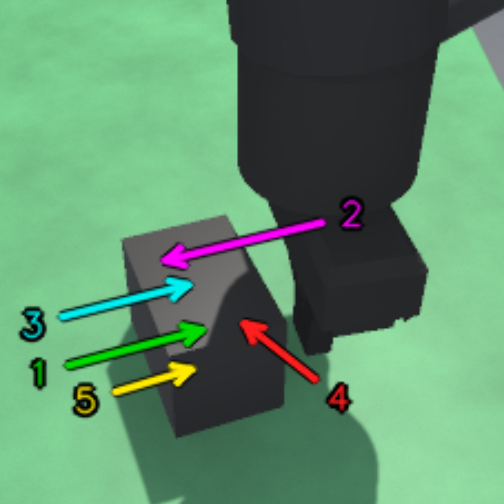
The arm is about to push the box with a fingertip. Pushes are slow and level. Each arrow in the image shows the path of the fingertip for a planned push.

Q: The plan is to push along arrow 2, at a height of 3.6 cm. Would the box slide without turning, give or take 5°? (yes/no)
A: no
